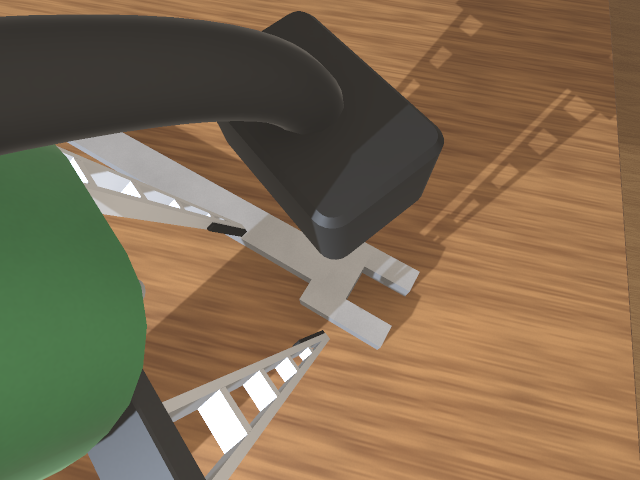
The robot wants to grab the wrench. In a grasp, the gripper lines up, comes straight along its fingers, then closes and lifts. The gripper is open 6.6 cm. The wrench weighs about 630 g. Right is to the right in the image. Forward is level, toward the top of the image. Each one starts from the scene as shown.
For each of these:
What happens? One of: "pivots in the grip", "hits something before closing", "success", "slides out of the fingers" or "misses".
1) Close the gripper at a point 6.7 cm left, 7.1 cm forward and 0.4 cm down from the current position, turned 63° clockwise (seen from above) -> misses
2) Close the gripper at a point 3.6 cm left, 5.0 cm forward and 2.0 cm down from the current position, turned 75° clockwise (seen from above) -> success
